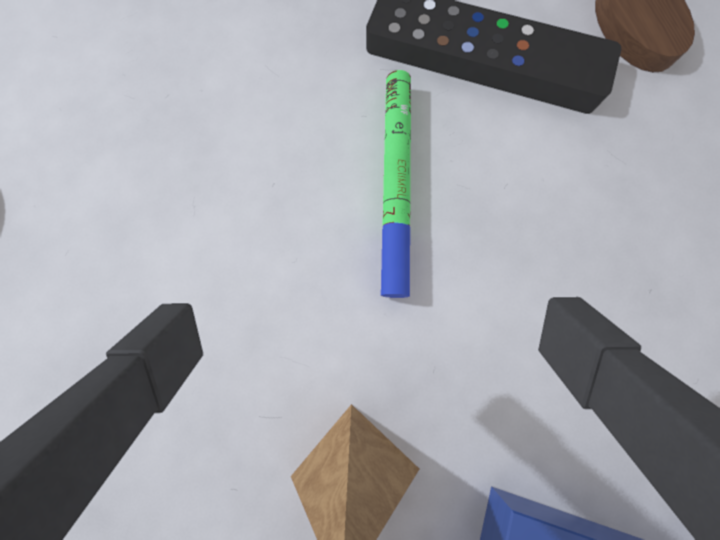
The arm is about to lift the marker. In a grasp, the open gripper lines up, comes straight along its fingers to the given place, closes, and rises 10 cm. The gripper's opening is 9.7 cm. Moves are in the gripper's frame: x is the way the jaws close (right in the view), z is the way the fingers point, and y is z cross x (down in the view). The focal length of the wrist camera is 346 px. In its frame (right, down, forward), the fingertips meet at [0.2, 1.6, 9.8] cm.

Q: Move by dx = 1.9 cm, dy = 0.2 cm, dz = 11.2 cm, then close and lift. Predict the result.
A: It's held firmly, and lifts cleanly.

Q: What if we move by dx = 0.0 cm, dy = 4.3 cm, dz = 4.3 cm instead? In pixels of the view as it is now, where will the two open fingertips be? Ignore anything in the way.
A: [260, 360] and [479, 358]

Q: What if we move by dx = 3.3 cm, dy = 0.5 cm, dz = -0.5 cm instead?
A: [314, 354] and [671, 350]

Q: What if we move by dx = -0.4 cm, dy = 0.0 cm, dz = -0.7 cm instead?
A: [173, 345] and [541, 340]

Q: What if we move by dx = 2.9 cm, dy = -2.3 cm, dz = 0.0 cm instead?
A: [291, 253] and [673, 246]

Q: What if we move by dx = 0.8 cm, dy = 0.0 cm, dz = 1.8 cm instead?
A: [245, 300] and [539, 295]

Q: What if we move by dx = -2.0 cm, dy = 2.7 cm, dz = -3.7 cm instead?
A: [59, 531] and [508, 531]
